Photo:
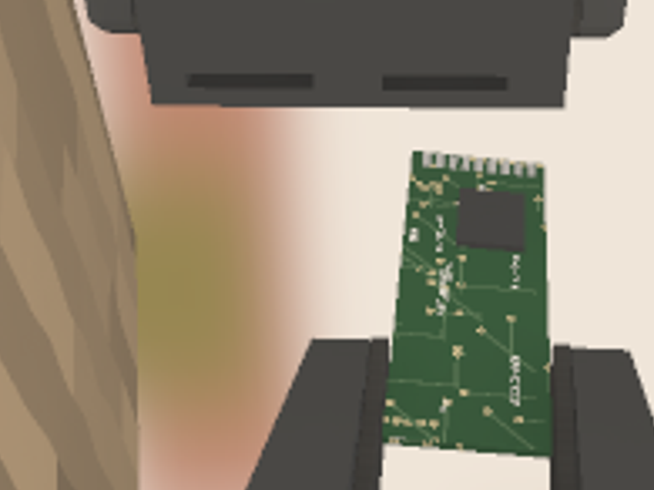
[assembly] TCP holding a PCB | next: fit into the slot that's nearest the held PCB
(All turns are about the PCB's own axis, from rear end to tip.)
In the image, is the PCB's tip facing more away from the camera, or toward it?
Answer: Away
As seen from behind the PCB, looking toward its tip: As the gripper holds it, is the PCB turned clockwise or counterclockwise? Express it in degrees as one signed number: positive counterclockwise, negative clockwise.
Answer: -4
